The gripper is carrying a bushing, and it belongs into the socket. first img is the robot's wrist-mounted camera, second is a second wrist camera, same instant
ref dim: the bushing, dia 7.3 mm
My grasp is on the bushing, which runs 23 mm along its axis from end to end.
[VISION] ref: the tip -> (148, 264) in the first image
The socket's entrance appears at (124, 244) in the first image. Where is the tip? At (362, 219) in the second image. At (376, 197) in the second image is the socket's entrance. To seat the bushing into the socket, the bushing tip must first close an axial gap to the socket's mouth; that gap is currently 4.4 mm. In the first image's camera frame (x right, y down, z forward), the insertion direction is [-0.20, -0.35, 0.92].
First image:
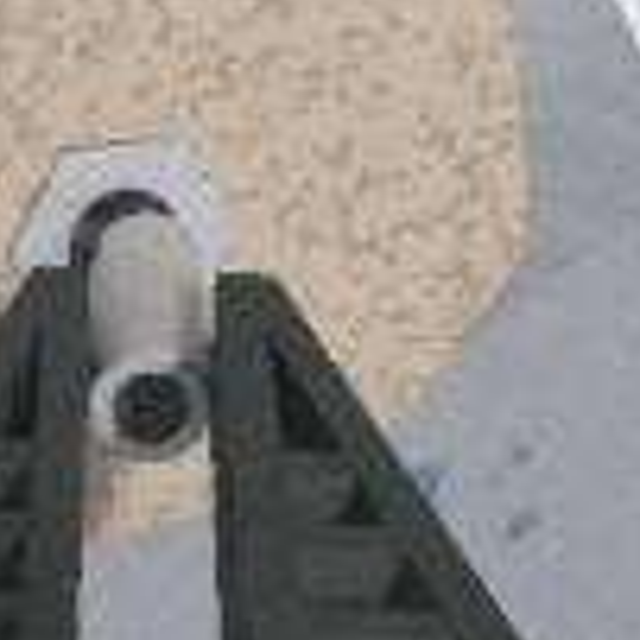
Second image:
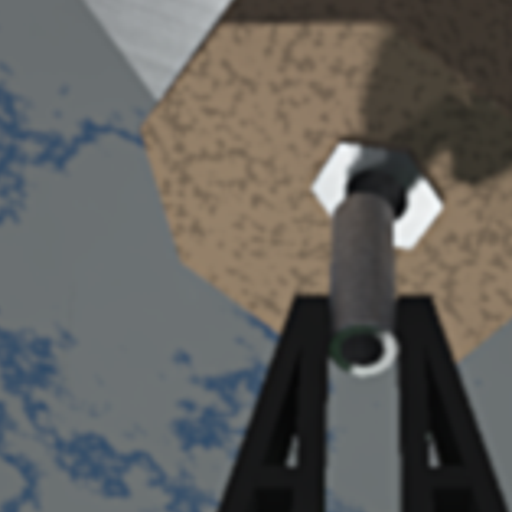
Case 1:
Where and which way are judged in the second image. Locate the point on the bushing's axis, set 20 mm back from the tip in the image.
(362, 331)
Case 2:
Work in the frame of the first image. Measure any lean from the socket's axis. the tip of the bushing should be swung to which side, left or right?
left
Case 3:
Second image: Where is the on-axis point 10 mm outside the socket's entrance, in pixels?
(351, 249)
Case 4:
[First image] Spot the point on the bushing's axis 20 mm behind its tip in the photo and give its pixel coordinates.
(149, 388)
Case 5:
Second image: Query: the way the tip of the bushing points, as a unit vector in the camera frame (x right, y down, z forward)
[0.00, -0.59, 0.81]
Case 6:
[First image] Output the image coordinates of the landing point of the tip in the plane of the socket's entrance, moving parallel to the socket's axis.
(129, 244)
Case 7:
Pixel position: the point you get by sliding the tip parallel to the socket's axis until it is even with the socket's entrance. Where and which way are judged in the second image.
(373, 196)
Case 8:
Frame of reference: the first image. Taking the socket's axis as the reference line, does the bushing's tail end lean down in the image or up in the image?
Down
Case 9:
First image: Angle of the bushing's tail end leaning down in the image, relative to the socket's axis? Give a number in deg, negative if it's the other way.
3.1
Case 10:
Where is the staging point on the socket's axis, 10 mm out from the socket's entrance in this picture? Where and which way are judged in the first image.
(169, 291)
